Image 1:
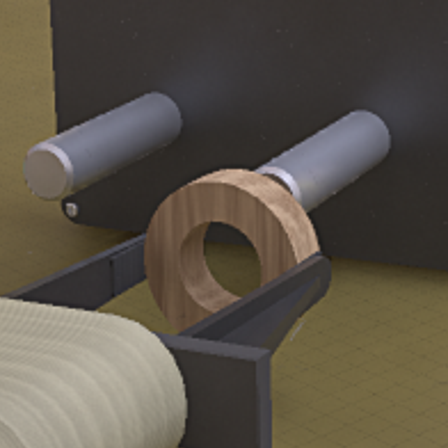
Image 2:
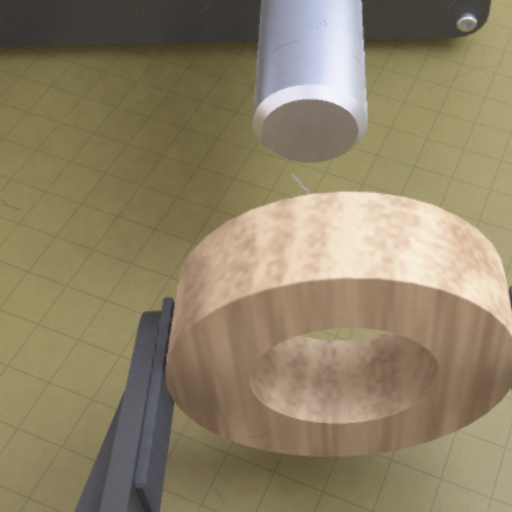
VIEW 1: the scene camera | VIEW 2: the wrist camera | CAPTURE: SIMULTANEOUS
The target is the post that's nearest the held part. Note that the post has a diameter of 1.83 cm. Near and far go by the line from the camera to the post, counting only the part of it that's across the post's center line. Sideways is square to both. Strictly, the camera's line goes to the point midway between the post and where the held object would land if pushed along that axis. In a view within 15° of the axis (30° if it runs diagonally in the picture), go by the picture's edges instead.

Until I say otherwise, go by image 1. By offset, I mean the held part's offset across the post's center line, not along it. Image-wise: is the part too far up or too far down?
Too far down
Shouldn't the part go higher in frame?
Yes
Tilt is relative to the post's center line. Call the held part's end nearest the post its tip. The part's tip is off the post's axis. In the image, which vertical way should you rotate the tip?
Up
